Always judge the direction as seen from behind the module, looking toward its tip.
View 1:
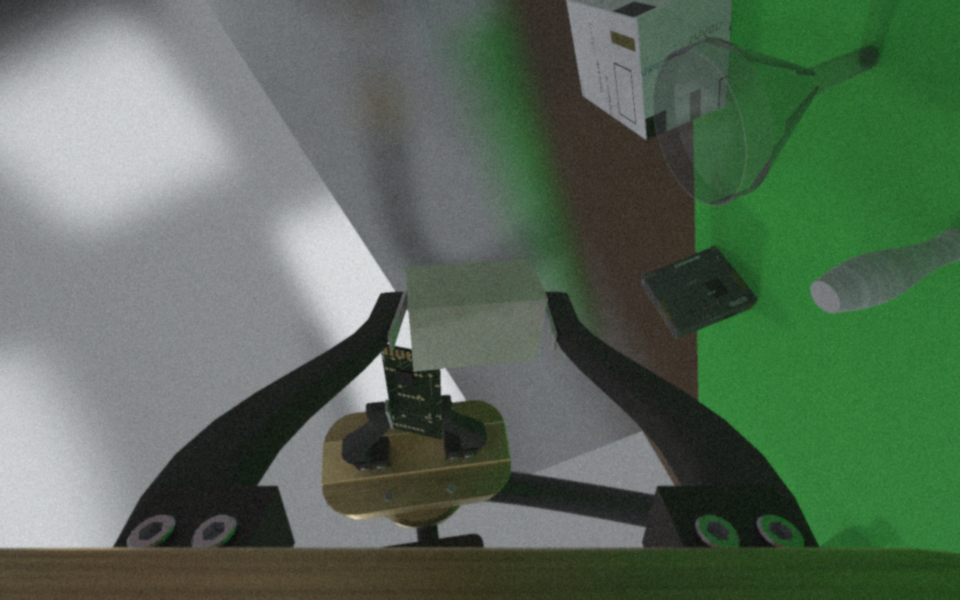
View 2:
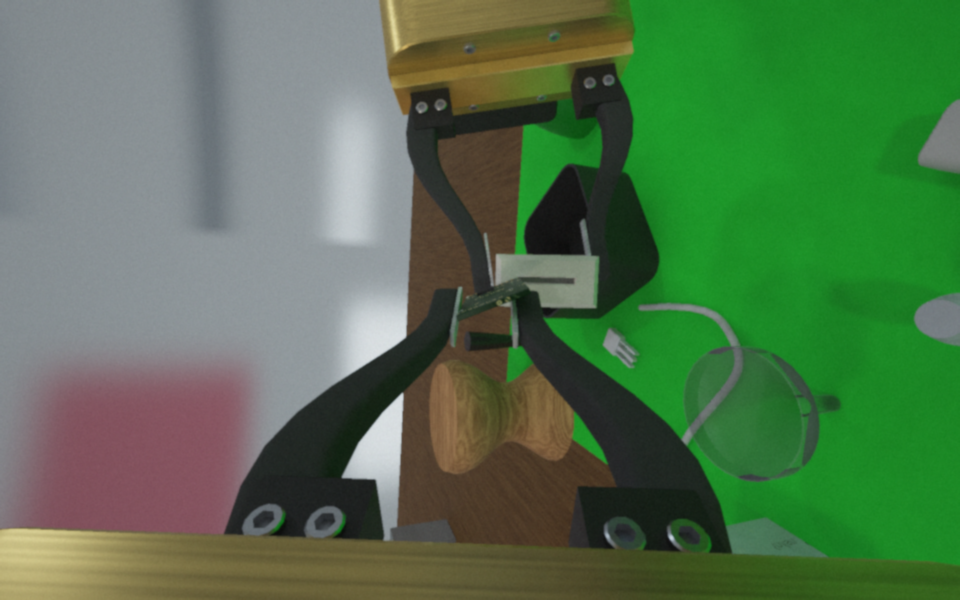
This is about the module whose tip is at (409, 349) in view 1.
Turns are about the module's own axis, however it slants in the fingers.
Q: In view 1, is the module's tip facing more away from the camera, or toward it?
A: toward

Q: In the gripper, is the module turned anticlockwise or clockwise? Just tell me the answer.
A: anticlockwise

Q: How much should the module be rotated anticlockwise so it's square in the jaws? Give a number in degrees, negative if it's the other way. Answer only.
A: -22.4
